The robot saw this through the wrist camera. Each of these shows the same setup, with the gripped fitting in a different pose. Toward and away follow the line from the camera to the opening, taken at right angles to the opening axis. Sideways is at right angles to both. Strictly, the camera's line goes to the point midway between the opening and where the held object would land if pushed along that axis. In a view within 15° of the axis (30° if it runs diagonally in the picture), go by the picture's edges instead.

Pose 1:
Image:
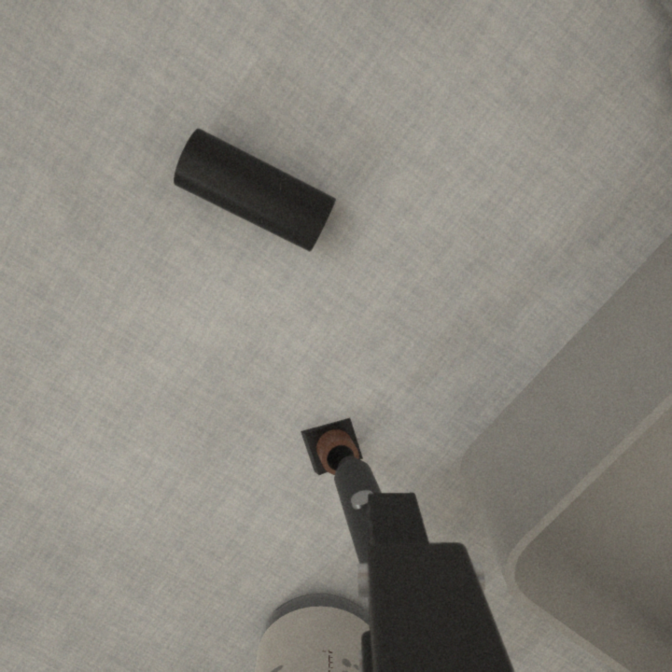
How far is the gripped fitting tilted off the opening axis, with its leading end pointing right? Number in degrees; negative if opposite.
4
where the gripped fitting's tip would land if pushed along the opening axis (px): [344, 456]
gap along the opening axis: 7 mm

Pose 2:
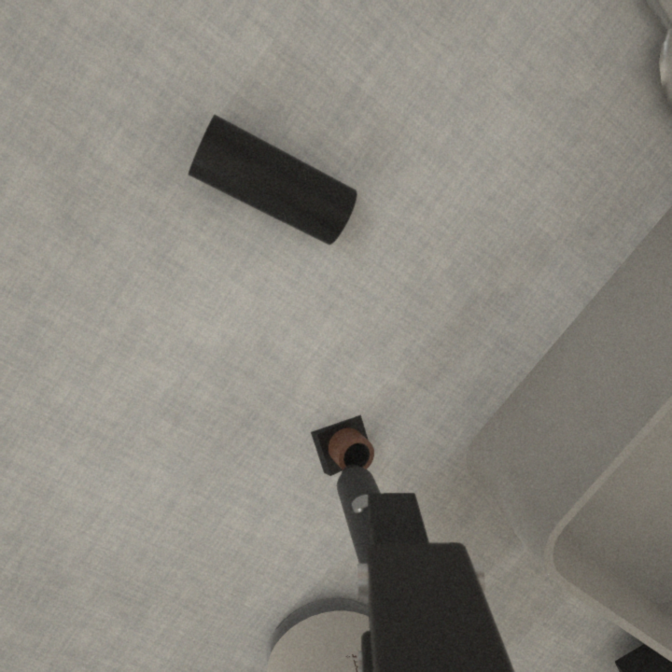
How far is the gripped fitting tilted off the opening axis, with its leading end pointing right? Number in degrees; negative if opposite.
10
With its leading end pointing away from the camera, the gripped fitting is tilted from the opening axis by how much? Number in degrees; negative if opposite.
10
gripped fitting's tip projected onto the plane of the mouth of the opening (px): [349, 472]
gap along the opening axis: 2 mm

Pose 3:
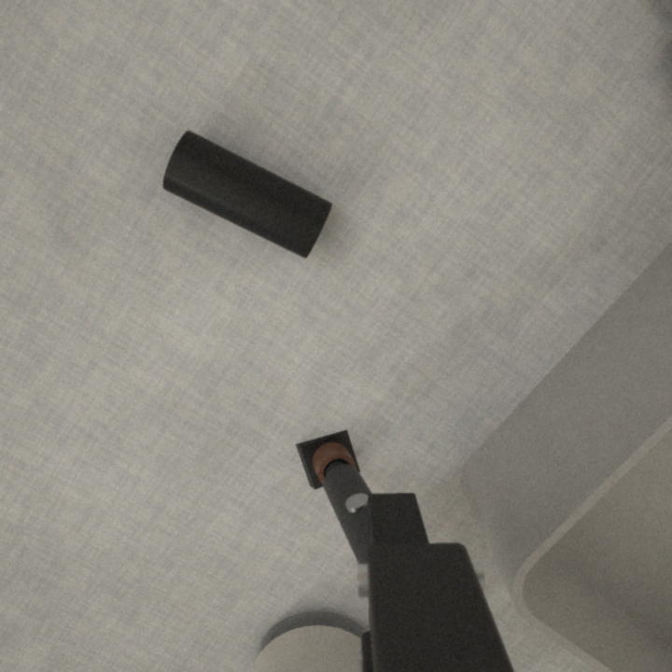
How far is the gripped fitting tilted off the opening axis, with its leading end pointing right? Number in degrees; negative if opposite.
0
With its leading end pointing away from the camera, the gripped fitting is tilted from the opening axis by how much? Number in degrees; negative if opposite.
0
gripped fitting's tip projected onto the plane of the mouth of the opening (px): [336, 472]
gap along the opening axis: 0 mm

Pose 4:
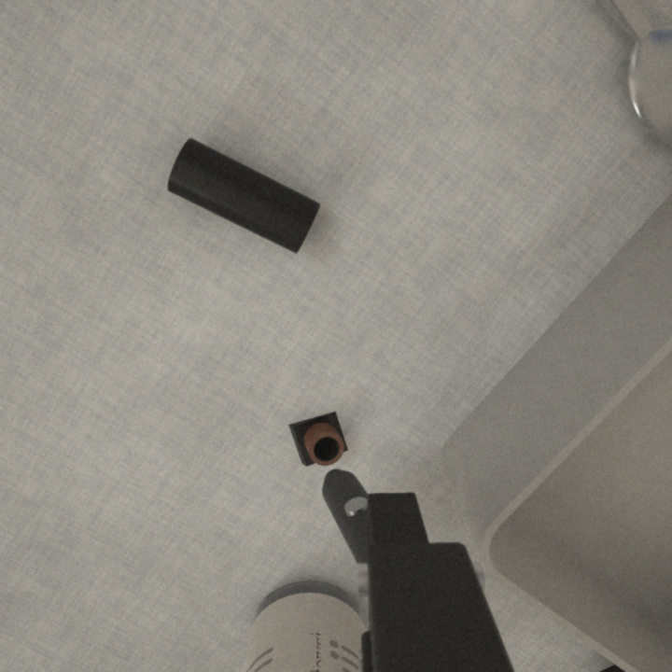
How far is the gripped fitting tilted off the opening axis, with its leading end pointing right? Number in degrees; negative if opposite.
-2
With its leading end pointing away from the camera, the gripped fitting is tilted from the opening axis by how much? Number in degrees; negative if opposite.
2
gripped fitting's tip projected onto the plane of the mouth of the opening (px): [322, 456]
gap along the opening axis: 18 mm

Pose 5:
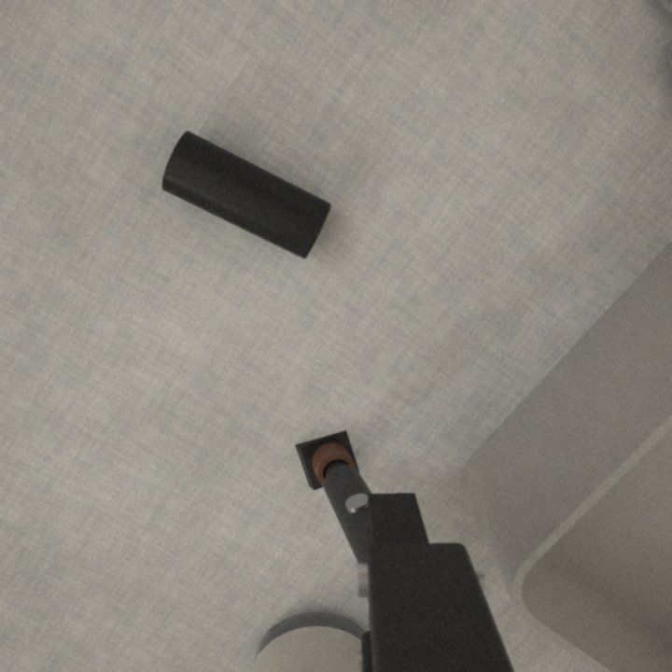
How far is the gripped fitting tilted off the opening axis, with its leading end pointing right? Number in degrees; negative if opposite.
0
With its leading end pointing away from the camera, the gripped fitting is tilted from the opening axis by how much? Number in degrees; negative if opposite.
0
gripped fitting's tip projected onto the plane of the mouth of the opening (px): [336, 472]
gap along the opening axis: 0 mm
